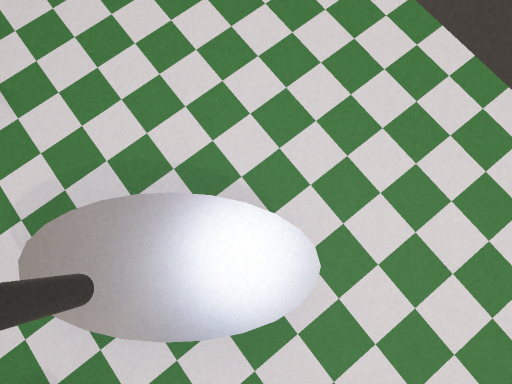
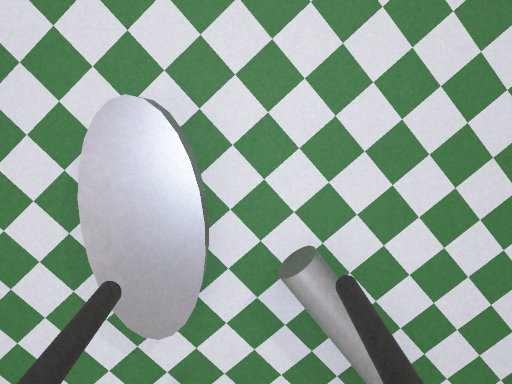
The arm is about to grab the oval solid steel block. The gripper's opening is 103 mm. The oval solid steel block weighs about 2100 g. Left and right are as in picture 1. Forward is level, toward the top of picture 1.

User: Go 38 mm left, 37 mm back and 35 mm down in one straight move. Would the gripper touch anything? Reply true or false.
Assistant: false
